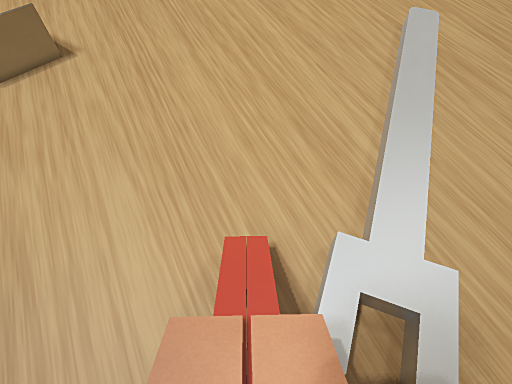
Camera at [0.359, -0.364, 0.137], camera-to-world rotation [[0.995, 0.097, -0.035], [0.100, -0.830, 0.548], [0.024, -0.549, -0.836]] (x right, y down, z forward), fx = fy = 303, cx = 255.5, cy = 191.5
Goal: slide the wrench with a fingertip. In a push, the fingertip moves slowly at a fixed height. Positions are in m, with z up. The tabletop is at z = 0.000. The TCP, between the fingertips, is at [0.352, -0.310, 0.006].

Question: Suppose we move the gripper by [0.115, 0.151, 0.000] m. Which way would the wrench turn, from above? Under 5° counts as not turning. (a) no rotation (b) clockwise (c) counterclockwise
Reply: b

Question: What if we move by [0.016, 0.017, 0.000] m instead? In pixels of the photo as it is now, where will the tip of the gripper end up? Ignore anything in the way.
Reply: [282, 218]

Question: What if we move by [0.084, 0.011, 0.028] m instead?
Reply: [461, 216]
